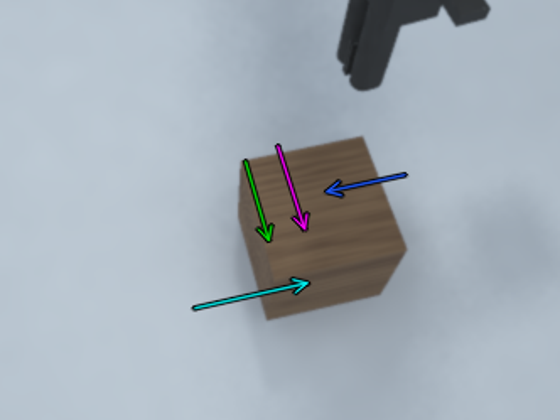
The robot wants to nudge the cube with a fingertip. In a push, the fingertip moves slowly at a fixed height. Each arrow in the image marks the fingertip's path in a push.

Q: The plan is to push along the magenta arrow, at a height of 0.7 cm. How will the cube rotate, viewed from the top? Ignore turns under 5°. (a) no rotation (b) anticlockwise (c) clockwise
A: a

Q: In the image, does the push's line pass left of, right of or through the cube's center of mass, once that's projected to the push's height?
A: Through it

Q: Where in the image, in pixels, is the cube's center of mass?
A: [313, 230]

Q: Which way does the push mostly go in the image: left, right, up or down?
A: down

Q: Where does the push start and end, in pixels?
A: From [277, 145] to [304, 228]
